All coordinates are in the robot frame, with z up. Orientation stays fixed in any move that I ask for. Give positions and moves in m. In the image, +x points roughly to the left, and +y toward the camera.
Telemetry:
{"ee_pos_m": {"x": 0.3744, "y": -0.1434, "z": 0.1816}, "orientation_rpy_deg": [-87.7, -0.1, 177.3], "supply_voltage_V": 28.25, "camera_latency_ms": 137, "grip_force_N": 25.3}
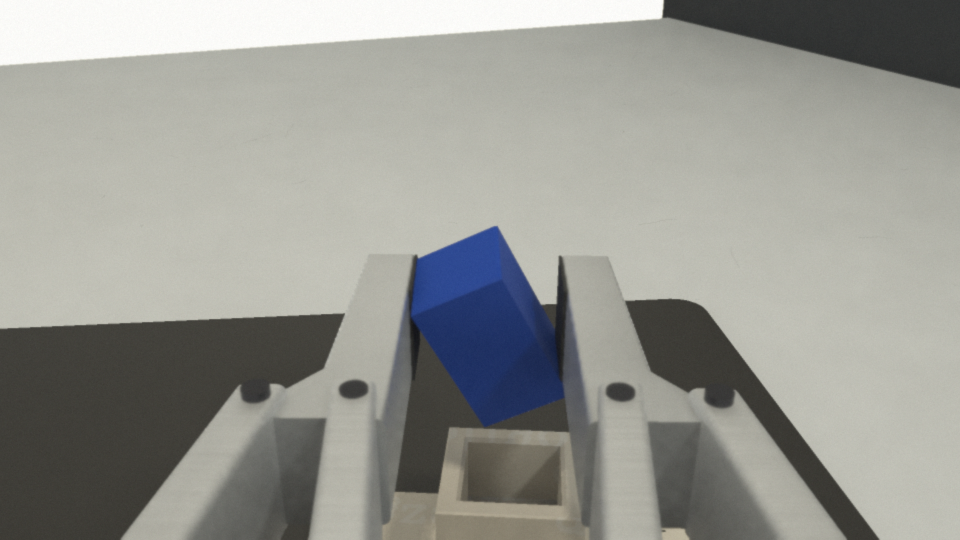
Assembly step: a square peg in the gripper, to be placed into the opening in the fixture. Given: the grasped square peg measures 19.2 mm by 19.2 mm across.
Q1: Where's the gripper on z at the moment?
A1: 0.1816
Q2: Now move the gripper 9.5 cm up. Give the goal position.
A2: {"x": 0.3744, "y": -0.1434, "z": 0.2766}
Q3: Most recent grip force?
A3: 25.3 N
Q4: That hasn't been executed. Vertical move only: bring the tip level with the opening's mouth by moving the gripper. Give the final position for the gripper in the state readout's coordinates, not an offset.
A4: {"x": 0.3744, "y": -0.1434, "z": 0.1597}
